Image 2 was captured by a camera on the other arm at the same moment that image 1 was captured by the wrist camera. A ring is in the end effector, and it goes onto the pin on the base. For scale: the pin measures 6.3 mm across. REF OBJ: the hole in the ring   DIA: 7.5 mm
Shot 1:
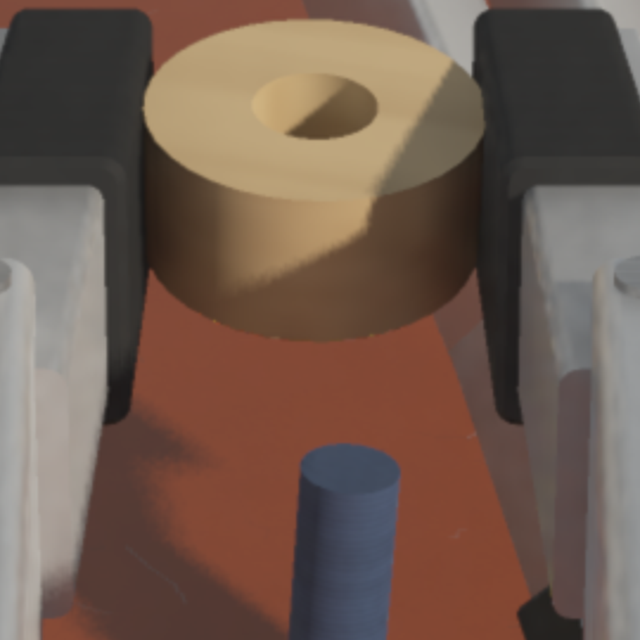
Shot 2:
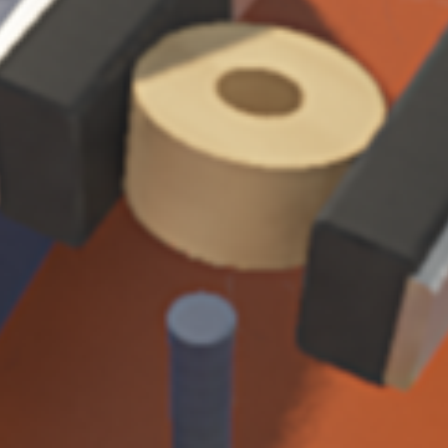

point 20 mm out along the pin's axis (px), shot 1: (372, 177)
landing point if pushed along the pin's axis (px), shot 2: (239, 324)
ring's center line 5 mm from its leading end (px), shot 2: (251, 145)
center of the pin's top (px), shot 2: (201, 318)
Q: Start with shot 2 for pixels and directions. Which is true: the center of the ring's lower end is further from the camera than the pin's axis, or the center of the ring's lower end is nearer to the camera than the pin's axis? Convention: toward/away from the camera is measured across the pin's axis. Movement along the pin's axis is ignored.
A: nearer
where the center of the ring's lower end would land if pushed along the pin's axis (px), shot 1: (295, 473)
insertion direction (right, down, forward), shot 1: [-0.06, 0.94, 0.34]
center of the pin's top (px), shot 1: (350, 468)
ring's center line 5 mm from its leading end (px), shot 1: (313, 176)
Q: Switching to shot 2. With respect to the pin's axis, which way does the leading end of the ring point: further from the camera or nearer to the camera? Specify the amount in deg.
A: nearer, 7.6 degrees
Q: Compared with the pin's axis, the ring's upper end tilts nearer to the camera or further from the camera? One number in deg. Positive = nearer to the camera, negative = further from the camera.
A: -7.6
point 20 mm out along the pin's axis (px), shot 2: (202, 150)
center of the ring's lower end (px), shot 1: (311, 245)
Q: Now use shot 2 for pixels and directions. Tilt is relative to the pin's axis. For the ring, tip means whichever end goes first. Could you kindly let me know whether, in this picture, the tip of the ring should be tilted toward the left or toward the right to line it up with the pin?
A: The tip should be tilted toward the right.
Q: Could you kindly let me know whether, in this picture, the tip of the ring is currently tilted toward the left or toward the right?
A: The tip is tilted toward the left.
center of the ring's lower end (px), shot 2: (243, 196)
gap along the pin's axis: 15.7 mm
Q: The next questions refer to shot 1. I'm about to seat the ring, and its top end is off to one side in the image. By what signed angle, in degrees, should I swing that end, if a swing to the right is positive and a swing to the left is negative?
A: 1.7°
